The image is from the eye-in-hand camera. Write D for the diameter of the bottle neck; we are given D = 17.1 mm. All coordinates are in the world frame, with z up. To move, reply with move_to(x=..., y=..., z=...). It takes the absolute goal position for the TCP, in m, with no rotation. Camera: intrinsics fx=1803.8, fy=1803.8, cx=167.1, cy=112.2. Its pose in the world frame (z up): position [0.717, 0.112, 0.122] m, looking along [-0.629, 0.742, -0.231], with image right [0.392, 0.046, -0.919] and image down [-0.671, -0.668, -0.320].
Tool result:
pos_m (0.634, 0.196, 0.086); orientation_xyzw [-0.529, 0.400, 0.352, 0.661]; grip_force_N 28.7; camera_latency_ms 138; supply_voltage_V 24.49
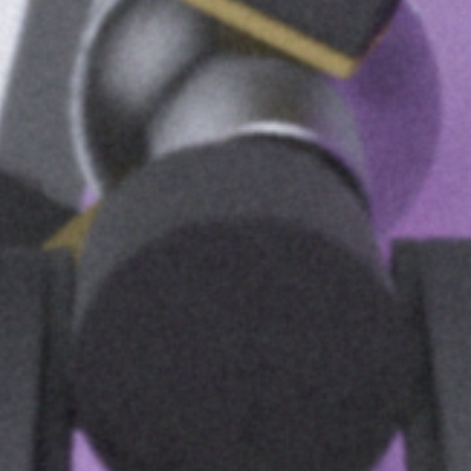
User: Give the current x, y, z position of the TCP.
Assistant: (0.634, 0.196, 0.086)
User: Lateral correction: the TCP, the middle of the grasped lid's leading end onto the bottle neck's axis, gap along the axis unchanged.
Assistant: move_to(x=0.633, y=0.195, z=0.083)
